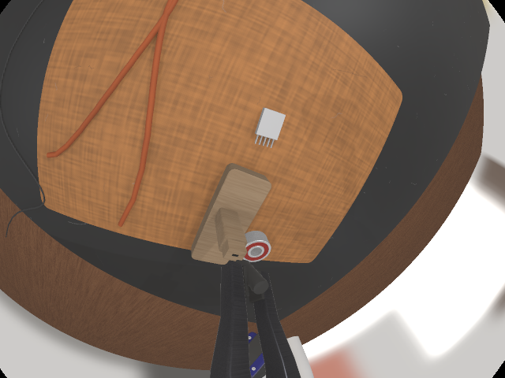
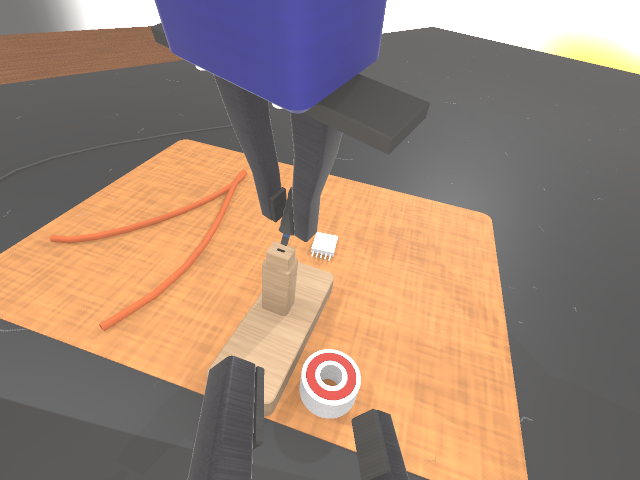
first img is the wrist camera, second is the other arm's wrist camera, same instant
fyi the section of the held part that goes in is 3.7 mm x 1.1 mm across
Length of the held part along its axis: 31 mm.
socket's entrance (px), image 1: (235, 255)
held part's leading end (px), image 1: (238, 260)
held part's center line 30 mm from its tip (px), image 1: (260, 286)
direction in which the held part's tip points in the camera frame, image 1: [-0.42, -0.16, 0.89]
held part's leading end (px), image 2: (283, 244)
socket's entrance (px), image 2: (281, 250)
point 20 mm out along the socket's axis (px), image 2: (282, 221)
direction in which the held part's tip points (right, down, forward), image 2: [-0.28, 0.90, 0.35]
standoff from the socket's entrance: 4.6 mm
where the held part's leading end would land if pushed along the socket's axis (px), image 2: (283, 251)
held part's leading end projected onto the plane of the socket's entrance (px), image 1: (237, 255)

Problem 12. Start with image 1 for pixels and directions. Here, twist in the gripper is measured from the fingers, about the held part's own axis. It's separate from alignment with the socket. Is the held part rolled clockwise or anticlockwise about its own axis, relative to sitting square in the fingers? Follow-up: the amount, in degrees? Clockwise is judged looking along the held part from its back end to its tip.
Hard to tell from this view: probably between 3 degrees clockwise and 48 degrees anticlockwise. I'd look again from closer, or from another side.

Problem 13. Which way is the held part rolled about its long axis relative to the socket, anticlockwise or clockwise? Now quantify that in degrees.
Can't tell exactly from this view: somewhere between 37 degrees clockwise and 14 degrees anticlockwise. A closer look or another angle would help.

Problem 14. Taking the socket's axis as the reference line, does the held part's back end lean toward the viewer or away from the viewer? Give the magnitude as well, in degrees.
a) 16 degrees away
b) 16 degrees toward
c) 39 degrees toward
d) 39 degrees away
b

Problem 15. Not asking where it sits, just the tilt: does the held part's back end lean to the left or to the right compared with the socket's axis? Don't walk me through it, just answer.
right

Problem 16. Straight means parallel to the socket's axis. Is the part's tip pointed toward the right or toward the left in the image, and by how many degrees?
Toward the left, 14°
